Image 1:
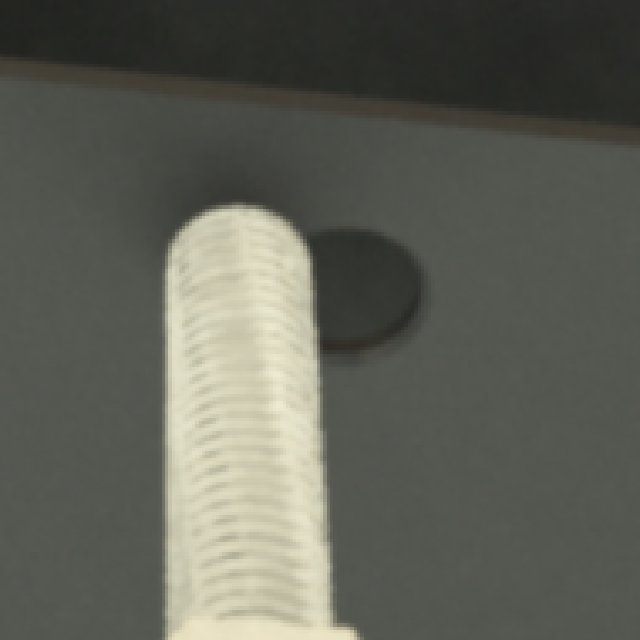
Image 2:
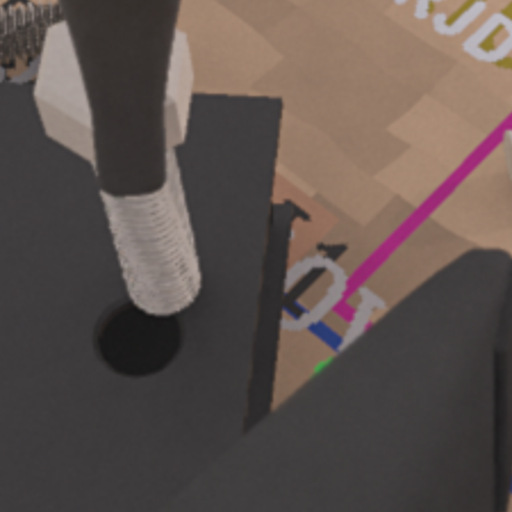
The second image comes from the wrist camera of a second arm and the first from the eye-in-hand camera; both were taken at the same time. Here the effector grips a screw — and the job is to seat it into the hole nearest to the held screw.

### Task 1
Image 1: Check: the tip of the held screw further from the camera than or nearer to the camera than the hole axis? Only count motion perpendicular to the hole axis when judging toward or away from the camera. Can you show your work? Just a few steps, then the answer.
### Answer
Image 1: tip at [238, 261], hole at [343, 299]
Image 2: tip at [164, 283], hole at [138, 335]
Let g be the gap along the axis, d the offset away from image 1's camera, and s the offset to the right in image 1
s ≈ -8.7 mm
In image 1 it looks -3.8 mm out along the axis: 0.61 g + 0.79 d + 0.03 s = -3.8
In image 2 it looks 6.3 mm across the axis (right is positive): -0.98 d - 0.2 s = 6.3
Solving: g = 0.2 mm, d = -4.7 mm
So: nearer
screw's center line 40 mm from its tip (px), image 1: [249, 594]
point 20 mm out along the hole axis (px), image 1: [356, 453]
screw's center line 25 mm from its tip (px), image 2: [145, 206]
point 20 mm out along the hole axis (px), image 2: [121, 276]
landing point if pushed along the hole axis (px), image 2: [164, 284]
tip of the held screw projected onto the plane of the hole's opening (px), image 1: [238, 260]
